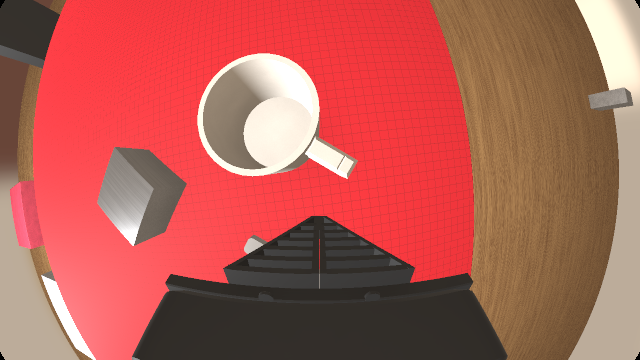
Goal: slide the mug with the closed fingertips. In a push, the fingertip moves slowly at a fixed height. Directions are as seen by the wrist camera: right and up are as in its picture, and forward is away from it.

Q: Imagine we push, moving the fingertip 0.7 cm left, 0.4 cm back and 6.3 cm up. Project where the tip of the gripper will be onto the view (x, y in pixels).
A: (306, 105)

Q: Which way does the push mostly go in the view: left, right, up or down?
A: up

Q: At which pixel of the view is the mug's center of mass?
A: (278, 129)

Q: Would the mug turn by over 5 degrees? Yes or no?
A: Yes
